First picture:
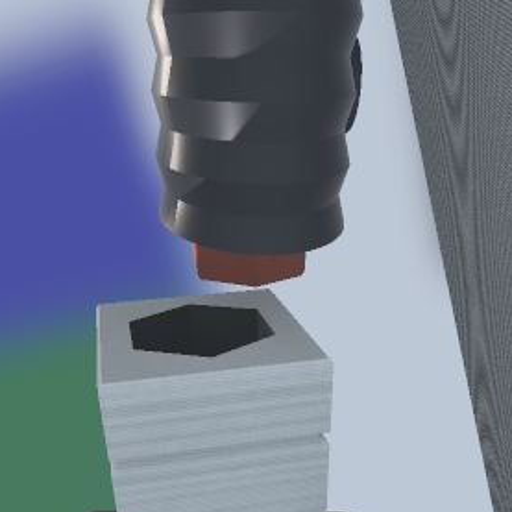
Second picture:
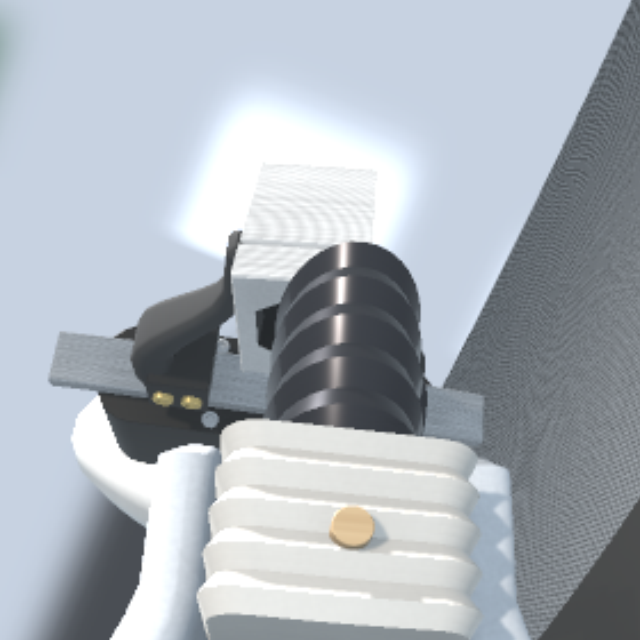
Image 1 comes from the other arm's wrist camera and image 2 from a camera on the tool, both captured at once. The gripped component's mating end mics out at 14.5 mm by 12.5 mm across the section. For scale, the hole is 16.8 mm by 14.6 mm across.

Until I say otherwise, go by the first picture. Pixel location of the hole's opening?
(199, 327)

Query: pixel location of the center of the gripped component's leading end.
(247, 268)

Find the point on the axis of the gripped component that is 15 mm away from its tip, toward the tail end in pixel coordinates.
(249, 132)

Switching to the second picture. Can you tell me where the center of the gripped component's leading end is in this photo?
(348, 300)

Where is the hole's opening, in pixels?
(299, 332)

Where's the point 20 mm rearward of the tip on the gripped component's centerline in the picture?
(341, 409)

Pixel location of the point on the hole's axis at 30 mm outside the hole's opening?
(276, 488)

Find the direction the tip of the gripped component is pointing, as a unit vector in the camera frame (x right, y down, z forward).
[0.06, -0.88, 0.47]

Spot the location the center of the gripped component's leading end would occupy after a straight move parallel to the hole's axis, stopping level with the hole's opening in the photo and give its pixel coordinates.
(349, 287)

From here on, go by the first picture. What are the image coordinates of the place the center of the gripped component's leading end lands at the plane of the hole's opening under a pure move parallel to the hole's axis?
(248, 291)

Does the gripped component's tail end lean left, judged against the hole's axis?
no

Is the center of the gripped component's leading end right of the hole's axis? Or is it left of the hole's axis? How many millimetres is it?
5.7 mm right

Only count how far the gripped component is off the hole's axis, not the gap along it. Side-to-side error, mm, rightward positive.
5.7 mm

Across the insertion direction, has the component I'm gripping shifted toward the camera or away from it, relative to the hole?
It has shifted away from the camera.

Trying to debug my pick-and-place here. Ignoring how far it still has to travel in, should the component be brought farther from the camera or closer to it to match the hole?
Closer

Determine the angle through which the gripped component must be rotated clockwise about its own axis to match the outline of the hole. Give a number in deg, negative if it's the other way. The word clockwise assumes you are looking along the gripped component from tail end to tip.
-5

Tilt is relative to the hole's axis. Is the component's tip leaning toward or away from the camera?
It's leaning away from the camera.
